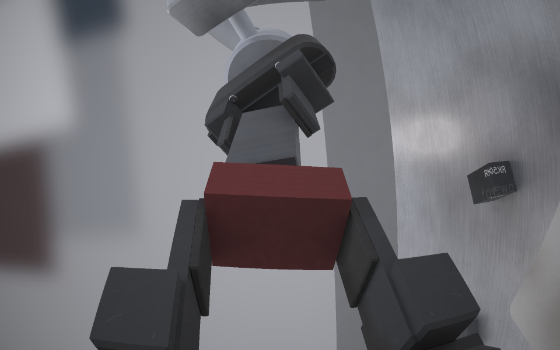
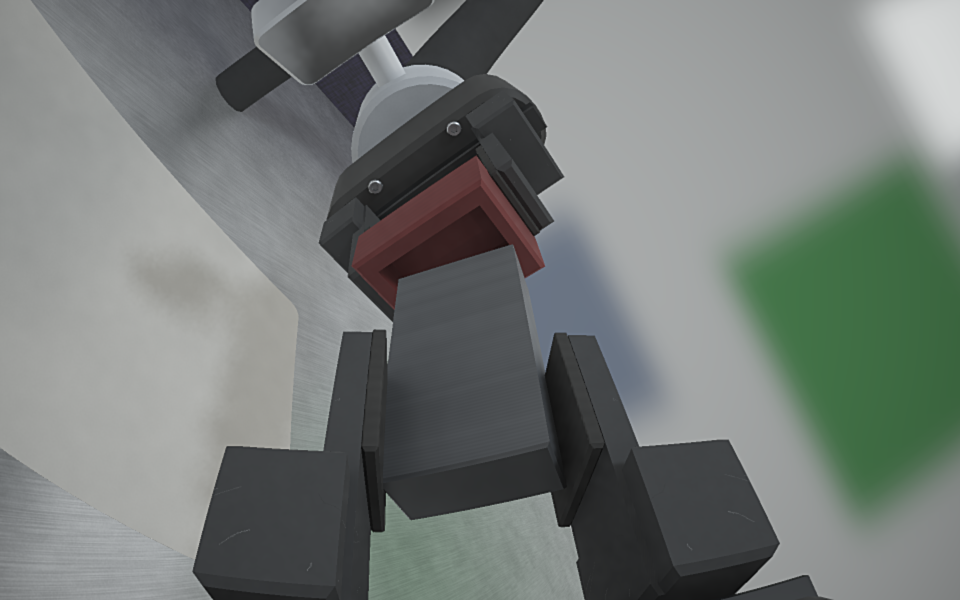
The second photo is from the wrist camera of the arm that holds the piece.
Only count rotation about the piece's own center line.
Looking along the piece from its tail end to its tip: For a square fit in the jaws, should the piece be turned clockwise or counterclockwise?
Clockwise
